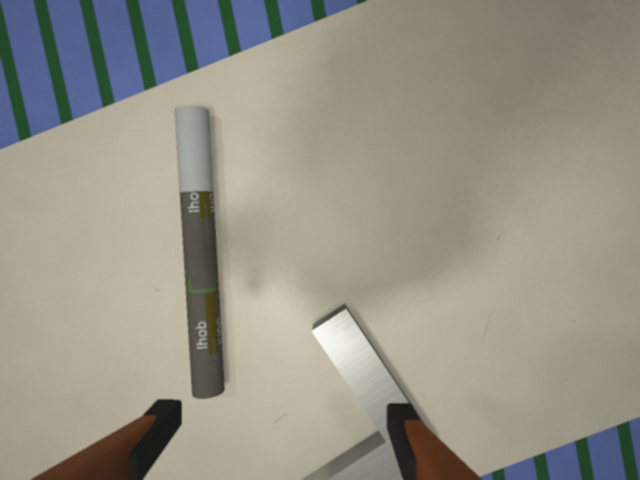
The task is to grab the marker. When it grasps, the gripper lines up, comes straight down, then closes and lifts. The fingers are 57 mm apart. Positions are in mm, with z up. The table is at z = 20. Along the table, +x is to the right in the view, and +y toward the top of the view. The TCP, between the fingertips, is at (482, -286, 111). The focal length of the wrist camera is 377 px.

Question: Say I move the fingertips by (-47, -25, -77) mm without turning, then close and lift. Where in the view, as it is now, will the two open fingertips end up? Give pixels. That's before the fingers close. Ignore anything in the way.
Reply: (146, 384) and (263, 386)

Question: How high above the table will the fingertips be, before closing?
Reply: 14 mm

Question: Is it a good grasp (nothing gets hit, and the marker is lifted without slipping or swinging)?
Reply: No

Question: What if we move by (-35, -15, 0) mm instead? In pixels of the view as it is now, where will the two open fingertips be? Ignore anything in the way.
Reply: (60, 464) and (262, 468)

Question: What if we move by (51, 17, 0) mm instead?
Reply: (364, 352) and (571, 356)
